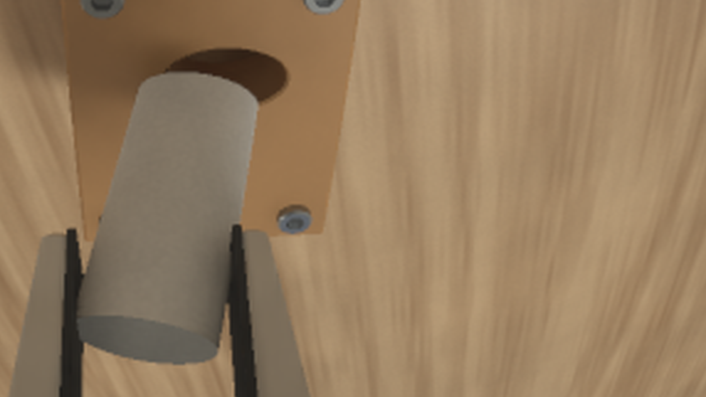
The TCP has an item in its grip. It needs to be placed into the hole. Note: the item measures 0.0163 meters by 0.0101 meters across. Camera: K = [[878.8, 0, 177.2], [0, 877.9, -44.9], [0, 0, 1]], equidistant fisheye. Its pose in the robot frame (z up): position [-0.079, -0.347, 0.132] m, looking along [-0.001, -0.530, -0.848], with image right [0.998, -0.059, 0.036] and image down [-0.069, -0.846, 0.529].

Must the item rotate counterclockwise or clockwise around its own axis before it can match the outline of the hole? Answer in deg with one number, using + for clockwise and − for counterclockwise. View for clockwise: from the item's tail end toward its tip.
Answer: 0
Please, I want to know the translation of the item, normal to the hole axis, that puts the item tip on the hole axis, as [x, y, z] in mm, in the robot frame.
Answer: [4.1, -0.3, 0.0]
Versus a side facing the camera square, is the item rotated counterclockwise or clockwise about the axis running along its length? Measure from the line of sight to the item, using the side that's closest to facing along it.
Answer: counterclockwise
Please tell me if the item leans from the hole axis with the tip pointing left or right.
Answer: right
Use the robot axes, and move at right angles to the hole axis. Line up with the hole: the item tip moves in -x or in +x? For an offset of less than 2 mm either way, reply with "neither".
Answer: +x
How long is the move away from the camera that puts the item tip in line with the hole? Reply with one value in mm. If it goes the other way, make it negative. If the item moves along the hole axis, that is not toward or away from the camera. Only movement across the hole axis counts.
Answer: 0.5
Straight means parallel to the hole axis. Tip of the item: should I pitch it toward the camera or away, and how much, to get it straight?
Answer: Away, 4°
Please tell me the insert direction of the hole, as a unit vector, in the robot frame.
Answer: [0.00, 0.00, -1.00]
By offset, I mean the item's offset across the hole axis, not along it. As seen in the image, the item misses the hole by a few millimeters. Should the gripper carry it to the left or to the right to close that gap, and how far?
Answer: To the right, 4.0 mm
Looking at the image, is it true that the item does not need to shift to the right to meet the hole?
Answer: No
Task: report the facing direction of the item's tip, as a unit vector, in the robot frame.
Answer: [0.21, 0.07, -0.97]
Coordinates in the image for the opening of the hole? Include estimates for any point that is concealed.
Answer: [225, 81]
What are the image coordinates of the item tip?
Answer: [197, 99]
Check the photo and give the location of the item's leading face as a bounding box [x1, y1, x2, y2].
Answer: [139, 72, 257, 125]
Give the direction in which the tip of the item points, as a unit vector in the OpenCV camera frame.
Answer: [0.17, -0.59, 0.79]
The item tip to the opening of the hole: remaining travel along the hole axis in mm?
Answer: 3.9 mm
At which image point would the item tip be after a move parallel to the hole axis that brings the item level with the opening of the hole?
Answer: [196, 81]
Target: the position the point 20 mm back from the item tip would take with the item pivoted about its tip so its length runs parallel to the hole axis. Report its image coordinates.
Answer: [206, 211]
